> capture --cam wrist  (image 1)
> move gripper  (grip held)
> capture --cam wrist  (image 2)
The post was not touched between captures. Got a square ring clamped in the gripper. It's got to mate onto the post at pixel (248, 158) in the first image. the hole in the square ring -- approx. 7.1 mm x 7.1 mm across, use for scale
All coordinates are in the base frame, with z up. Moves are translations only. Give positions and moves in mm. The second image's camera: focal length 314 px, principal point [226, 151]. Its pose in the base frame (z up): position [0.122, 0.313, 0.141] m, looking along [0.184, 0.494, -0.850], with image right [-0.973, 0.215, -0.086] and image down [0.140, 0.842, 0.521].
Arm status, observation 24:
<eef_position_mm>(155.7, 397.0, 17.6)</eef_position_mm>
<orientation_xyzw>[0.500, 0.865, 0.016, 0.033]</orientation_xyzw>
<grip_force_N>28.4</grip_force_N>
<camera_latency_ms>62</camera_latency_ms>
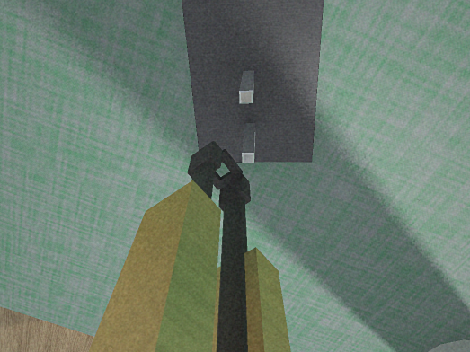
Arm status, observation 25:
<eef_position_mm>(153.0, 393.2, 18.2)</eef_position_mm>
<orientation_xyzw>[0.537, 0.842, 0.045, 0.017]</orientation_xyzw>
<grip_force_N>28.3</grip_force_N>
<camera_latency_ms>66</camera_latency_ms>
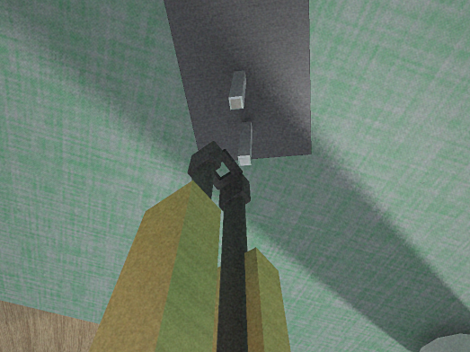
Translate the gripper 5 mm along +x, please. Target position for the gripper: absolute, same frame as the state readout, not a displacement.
(158.0, 393.2, 18.2)

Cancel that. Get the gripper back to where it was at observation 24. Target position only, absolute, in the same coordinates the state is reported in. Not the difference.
(155.7, 397.0, 17.6)
